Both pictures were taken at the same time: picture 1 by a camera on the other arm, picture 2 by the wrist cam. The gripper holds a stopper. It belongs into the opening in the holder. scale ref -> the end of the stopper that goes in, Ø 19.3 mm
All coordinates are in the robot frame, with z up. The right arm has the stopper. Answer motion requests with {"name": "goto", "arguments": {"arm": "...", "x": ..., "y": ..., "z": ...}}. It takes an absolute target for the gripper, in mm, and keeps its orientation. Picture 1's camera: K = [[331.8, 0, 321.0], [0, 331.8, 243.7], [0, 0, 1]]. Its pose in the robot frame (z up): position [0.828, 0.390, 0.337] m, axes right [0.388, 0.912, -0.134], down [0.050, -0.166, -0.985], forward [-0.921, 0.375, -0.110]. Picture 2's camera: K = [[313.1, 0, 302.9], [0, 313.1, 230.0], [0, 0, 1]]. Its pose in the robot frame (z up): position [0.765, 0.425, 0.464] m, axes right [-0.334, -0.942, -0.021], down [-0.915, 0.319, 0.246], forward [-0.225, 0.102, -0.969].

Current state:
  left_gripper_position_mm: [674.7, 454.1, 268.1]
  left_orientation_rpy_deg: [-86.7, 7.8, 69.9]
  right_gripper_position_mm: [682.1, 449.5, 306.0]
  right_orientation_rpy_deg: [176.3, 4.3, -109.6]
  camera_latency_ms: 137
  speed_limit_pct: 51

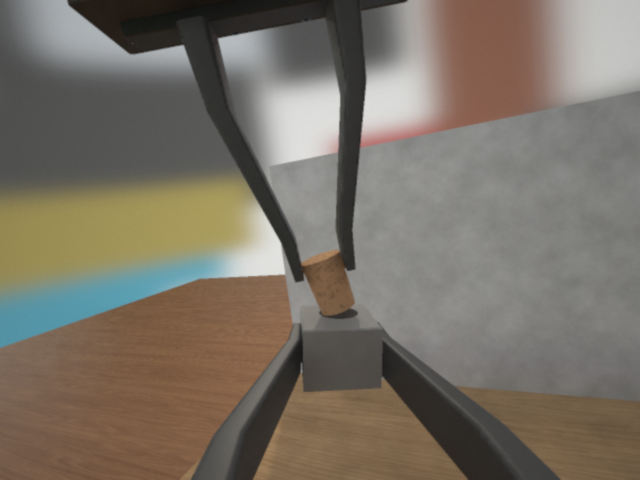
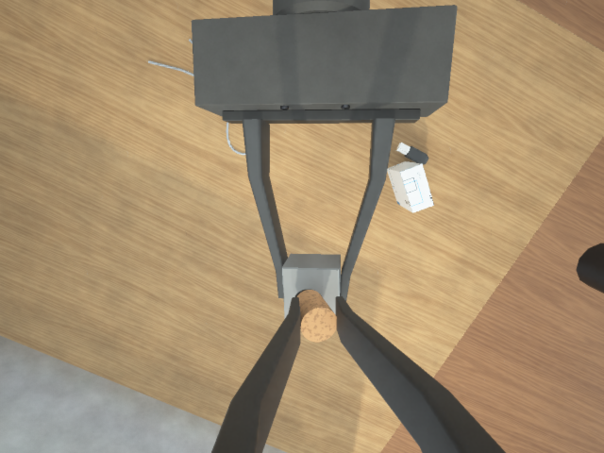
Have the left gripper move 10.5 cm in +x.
{"name": "goto", "arguments": {"arm": "left", "x": 779.7, "y": 454.1, "z": 268.1}}
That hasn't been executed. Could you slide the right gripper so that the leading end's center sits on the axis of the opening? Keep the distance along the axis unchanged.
{"name": "goto", "arguments": {"arm": "right", "x": 680.1, "y": 450.6, "z": 306.0}}
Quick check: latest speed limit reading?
51%
